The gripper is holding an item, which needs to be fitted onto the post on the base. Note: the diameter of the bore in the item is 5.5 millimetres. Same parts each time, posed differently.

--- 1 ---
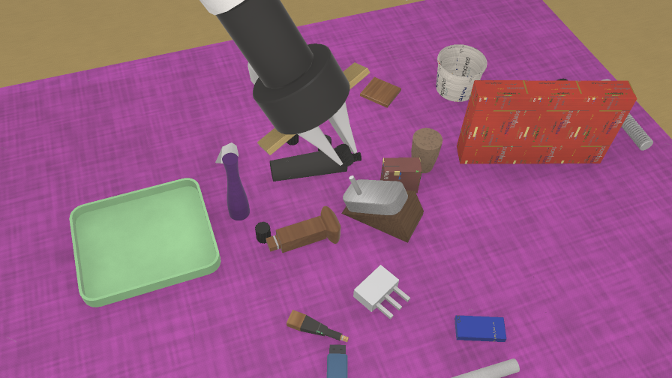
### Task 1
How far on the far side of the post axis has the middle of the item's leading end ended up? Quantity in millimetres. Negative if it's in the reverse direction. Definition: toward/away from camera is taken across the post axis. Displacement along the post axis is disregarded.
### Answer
-1.7

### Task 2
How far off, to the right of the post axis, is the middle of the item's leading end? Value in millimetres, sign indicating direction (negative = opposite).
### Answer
3.0

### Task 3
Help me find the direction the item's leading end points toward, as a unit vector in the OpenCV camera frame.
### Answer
[0.34, 0.76, 0.55]

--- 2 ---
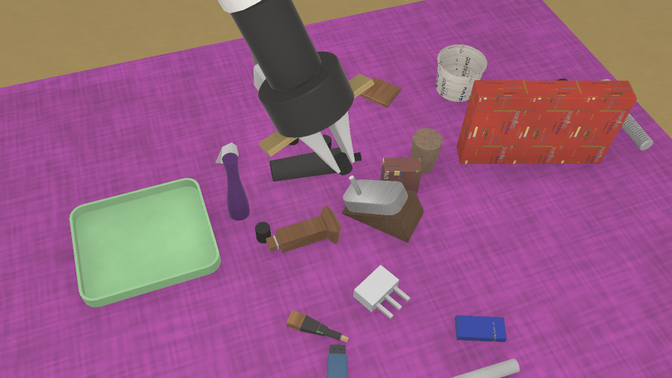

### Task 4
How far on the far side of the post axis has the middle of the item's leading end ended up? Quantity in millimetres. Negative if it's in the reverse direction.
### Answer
1.2

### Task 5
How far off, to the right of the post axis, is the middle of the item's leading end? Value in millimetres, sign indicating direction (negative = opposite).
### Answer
-1.7

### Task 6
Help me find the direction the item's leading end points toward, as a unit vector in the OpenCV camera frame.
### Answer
[0.37, 0.70, 0.60]

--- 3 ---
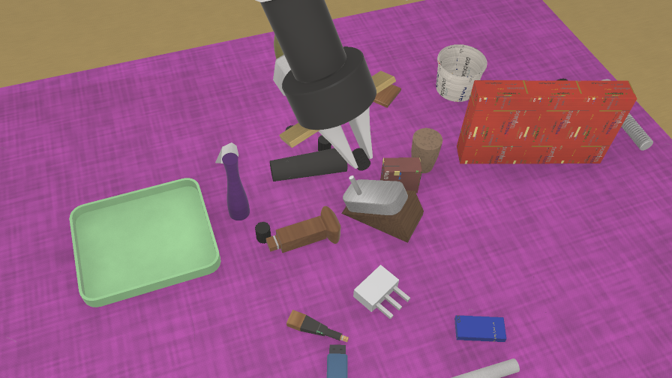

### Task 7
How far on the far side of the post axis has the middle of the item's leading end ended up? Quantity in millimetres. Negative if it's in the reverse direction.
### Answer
3.5

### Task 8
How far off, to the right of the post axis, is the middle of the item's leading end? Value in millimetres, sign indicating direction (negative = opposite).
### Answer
16.3

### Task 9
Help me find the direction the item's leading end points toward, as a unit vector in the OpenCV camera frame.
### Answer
[0.45, 0.67, 0.59]

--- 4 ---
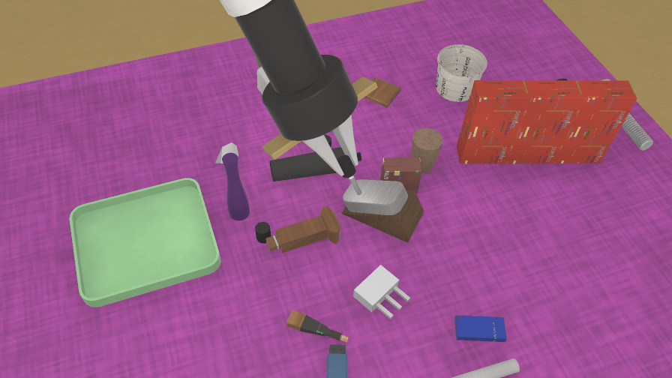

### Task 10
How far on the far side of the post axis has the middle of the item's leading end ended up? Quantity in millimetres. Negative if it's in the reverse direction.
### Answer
0.1

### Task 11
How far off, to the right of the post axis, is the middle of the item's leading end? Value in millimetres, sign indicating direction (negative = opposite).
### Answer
0.0

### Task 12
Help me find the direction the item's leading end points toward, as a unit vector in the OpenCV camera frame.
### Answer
[0.39, 0.72, 0.58]

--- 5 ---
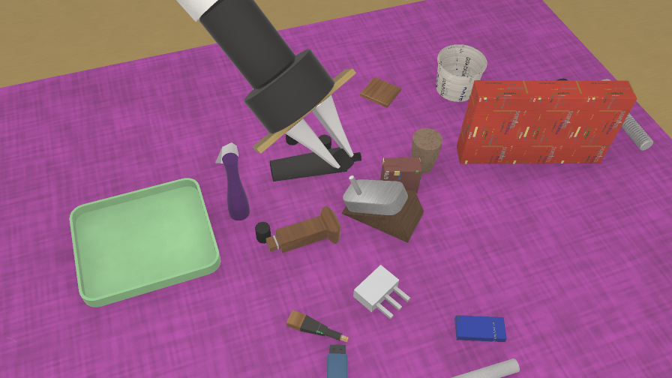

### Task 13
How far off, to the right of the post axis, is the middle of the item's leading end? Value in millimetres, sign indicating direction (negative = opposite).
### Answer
1.7

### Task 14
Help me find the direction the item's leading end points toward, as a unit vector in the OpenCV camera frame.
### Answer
[0.59, 0.74, 0.31]

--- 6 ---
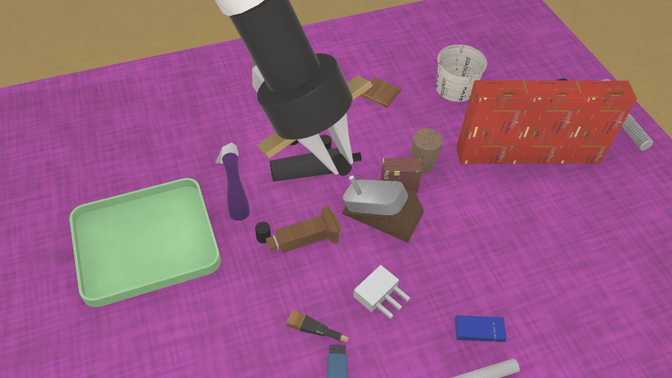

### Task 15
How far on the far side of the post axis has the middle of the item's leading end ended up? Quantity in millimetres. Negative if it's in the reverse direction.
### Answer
3.3

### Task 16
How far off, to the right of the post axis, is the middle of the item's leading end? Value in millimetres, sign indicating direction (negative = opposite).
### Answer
-1.8

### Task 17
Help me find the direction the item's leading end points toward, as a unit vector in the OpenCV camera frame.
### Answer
[0.53, 0.61, 0.59]
